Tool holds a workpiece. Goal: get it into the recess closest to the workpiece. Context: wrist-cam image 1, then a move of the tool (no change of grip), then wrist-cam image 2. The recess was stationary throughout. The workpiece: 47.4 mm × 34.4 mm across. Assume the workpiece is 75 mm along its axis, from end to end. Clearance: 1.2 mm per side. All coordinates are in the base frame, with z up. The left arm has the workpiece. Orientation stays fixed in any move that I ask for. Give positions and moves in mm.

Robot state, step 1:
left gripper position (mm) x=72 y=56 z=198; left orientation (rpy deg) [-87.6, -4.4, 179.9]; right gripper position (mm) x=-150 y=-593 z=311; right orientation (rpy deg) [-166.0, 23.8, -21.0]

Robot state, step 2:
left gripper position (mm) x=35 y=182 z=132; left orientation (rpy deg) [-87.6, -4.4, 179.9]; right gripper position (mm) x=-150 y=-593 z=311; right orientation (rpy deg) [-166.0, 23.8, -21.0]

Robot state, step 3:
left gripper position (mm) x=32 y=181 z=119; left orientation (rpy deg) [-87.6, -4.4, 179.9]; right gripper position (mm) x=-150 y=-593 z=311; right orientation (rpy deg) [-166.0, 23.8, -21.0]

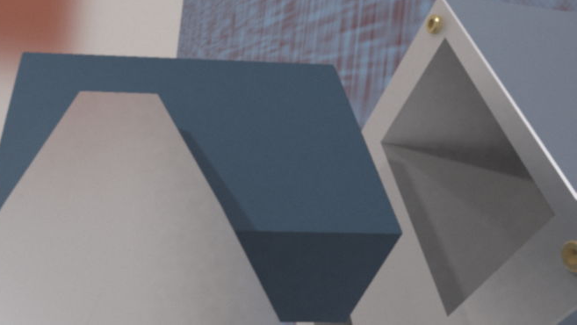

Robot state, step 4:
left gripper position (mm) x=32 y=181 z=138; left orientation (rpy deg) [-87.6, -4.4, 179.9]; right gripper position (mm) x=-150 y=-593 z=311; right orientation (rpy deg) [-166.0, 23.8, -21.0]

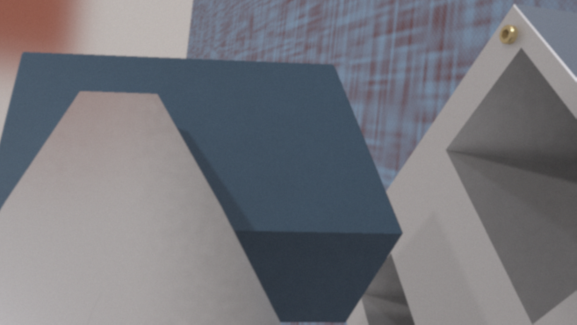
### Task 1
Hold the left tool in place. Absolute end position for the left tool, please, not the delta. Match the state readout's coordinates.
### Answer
x=32 y=181 z=138
